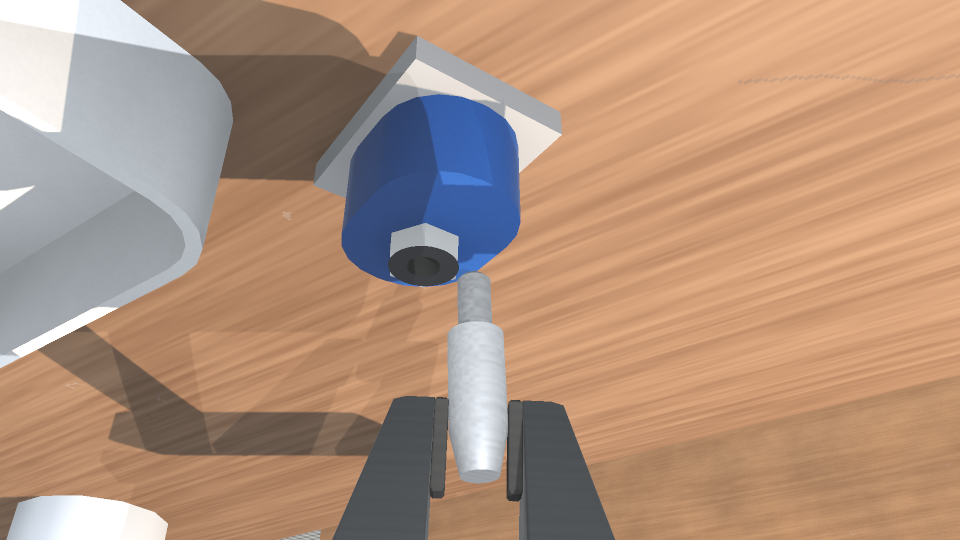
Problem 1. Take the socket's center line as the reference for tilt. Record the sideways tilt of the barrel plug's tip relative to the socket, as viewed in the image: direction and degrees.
Left, 2°
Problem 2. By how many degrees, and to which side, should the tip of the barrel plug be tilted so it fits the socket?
2° to the right
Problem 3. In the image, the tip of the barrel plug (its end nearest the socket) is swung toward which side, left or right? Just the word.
left
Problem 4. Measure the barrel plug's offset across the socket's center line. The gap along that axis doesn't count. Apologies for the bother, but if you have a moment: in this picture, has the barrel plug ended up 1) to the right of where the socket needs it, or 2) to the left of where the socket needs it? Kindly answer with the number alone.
1
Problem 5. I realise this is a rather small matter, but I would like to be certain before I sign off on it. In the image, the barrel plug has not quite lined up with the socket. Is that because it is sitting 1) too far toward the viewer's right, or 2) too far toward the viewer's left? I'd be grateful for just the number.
1
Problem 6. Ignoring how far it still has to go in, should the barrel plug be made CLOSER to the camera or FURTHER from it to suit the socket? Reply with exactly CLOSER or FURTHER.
CLOSER
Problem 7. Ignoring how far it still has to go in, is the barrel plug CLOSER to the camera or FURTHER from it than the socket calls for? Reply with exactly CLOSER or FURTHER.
FURTHER
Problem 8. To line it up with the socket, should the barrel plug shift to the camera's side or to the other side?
the camera's side
